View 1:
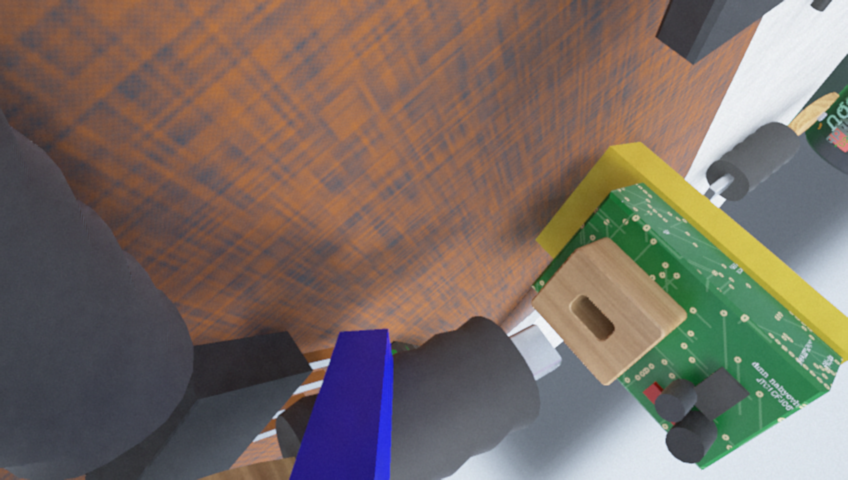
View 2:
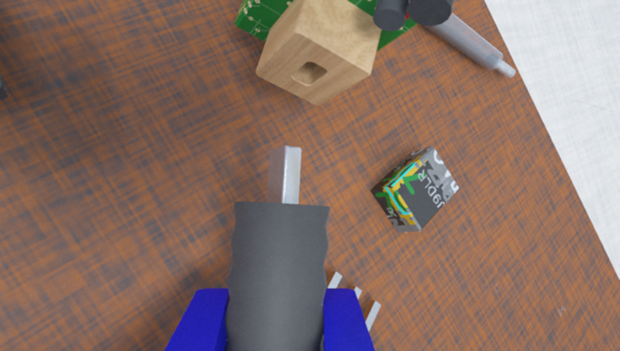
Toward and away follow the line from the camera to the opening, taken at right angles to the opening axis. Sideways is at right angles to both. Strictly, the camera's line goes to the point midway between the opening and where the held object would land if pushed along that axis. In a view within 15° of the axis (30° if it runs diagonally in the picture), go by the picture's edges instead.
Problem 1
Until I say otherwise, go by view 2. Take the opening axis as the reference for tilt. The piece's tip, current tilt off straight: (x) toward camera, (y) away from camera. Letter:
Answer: x

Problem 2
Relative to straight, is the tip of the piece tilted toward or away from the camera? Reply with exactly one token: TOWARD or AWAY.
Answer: TOWARD

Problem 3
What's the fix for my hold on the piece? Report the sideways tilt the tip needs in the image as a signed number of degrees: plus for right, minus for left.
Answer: 13°

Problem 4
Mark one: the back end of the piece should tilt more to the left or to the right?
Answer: left

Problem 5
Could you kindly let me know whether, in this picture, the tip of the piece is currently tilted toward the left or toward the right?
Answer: The tip is tilted toward the left.
